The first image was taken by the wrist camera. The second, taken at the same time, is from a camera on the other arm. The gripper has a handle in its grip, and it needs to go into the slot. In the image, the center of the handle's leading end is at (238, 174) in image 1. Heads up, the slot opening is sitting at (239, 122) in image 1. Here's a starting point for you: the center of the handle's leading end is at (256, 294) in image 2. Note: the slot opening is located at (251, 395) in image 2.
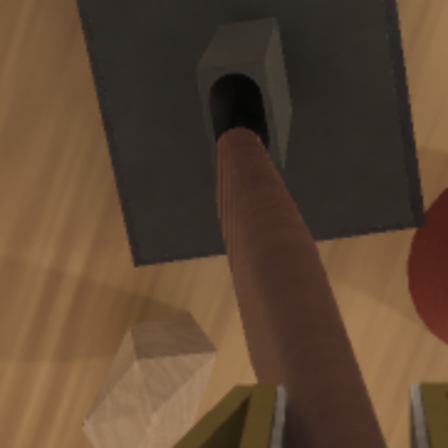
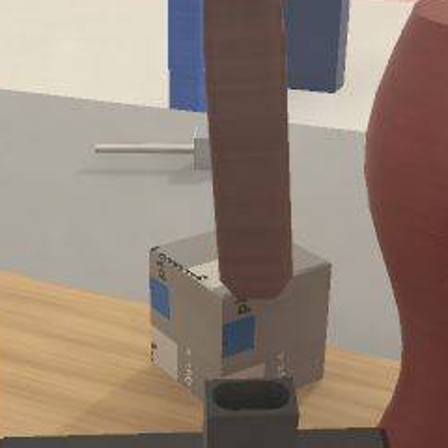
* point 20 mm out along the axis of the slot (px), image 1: (227, 161)
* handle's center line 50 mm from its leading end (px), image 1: (281, 299)
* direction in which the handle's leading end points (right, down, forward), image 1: [-0.17, -0.15, 0.98]
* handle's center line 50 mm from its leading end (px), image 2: (243, 46)
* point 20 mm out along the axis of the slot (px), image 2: (256, 324)
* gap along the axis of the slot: 2.61 cm
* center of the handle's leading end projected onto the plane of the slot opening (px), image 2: (250, 388)
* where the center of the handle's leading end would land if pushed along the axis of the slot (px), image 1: (252, 121)
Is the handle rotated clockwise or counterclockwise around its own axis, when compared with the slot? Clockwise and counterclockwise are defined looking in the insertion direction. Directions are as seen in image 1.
clockwise
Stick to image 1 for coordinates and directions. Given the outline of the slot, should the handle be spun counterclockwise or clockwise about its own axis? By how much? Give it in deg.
counterclockwise, 8 degrees
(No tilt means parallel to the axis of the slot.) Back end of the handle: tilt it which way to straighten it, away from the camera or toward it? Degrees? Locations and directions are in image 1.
Away from the camera, 9°
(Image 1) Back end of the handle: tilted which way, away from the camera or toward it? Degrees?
Toward the camera, 9°
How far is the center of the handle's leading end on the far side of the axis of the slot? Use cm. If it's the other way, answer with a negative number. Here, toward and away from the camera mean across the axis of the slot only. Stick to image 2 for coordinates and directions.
0.21
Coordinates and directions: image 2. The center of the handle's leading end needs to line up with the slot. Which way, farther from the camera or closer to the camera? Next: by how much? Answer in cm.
closer, 0.21 cm
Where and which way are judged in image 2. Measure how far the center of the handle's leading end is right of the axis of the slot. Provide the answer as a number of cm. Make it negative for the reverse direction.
-0.02
